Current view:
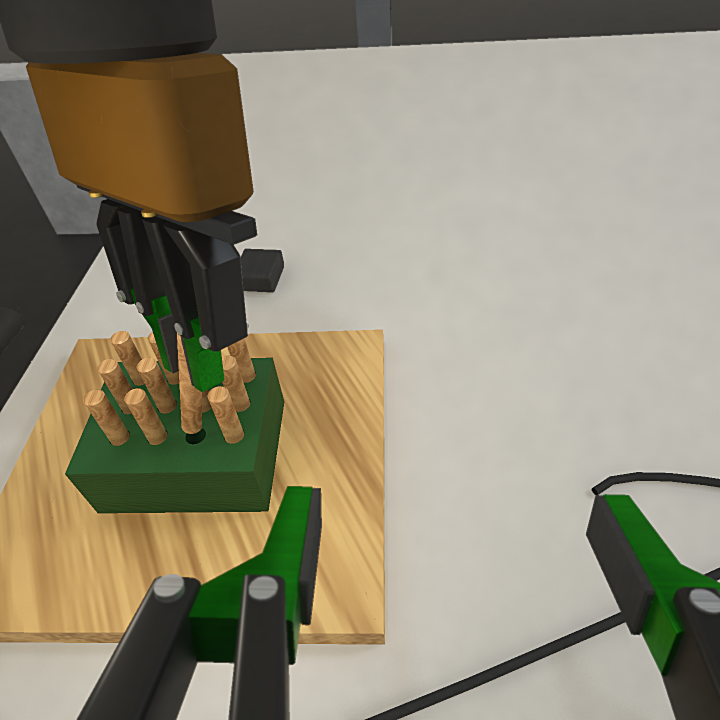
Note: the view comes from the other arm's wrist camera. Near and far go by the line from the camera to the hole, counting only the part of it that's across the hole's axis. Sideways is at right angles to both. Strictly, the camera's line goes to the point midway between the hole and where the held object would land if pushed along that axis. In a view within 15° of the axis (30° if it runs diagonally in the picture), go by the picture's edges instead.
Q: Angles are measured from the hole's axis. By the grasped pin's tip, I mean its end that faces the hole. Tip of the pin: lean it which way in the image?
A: Right
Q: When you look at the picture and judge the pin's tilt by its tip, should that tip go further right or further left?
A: The tip should go further right.
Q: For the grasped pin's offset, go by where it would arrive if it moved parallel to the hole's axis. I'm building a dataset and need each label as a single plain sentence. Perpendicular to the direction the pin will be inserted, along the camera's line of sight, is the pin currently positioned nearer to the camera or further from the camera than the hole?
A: It is positioned nearer to the camera.
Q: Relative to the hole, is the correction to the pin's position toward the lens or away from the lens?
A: Away from the lens
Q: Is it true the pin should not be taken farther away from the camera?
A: No
